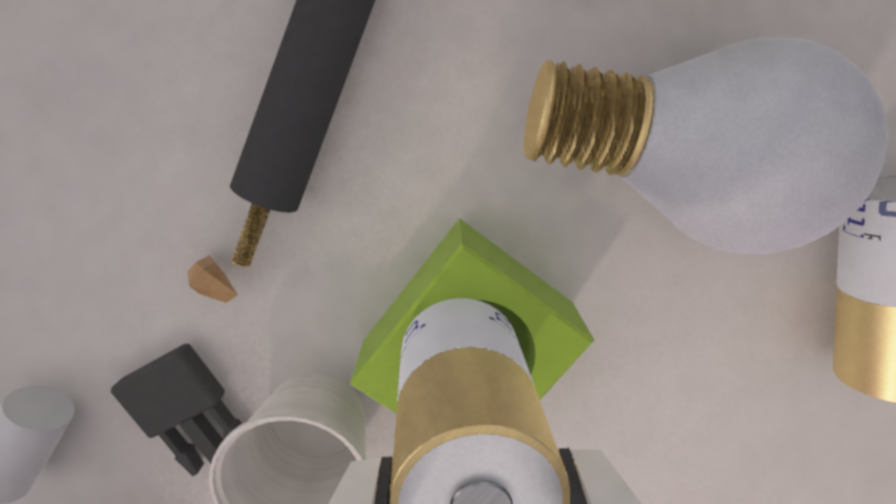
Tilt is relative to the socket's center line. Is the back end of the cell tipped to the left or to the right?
right
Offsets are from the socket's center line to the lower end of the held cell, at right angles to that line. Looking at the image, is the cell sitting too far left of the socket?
Yes
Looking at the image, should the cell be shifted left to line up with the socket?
No
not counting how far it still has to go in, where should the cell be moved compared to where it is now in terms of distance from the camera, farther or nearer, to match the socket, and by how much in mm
farther, 2.1 mm
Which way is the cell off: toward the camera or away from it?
Toward the camera, 2.1 mm.
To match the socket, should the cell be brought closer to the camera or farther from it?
Farther
